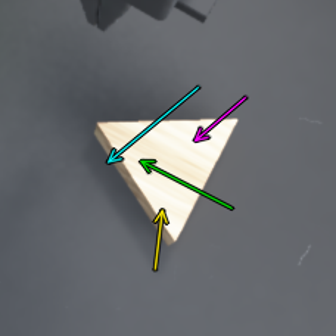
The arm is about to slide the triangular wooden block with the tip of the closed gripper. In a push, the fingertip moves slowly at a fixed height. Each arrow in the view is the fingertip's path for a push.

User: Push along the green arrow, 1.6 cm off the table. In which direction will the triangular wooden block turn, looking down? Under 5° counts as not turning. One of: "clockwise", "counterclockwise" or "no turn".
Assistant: clockwise
